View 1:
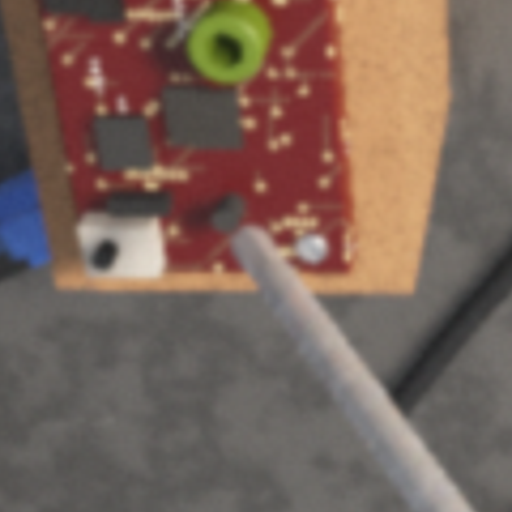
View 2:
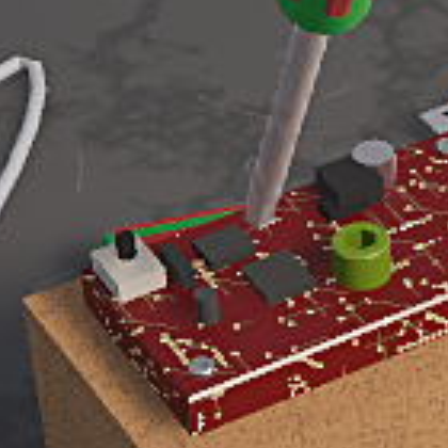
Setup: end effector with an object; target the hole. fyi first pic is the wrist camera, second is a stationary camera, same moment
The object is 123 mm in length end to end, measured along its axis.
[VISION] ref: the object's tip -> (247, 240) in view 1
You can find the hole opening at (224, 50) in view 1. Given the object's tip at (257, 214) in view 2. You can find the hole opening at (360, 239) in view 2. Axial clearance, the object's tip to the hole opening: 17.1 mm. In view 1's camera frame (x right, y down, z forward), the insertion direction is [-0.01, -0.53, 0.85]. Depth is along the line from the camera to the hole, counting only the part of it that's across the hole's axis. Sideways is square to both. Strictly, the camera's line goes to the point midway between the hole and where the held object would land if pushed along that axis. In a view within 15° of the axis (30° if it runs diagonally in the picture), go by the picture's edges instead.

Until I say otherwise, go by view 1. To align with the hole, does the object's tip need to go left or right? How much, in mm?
left, 13.1 mm

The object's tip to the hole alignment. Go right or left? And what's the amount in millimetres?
left, 13.1 mm

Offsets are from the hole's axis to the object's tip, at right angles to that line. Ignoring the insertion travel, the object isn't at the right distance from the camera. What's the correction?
Bring it closer to the camera.

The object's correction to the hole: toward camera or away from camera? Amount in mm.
Toward camera, 16.9 mm.

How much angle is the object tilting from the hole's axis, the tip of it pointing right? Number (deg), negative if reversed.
-28.7

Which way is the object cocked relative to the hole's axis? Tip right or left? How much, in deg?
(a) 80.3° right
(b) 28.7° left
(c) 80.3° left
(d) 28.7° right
b
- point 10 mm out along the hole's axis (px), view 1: (209, 79)
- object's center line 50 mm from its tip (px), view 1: (396, 447)
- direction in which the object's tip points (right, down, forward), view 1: [-0.51, -0.51, 0.69]
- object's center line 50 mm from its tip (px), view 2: (295, 84)
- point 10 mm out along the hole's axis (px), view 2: (357, 193)
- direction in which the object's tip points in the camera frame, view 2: [-0.19, 0.33, 0.92]
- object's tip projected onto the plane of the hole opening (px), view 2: (265, 293)
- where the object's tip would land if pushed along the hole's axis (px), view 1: (268, 182)

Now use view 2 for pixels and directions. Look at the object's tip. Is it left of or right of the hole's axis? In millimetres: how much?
left, 17.0 mm

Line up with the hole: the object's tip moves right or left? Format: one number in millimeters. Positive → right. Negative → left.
17.0
